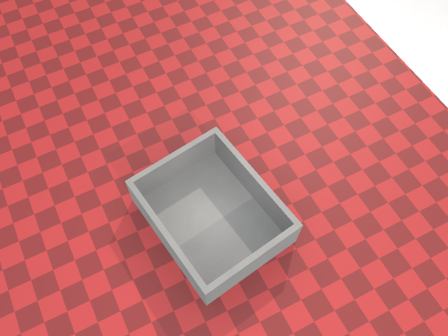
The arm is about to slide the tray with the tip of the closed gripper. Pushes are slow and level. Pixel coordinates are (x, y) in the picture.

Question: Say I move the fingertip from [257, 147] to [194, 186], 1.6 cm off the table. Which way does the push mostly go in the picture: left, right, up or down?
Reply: left

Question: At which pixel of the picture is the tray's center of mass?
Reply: [211, 214]

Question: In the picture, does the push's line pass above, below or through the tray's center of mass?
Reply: Above it

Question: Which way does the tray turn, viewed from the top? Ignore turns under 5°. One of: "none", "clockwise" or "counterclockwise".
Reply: counterclockwise
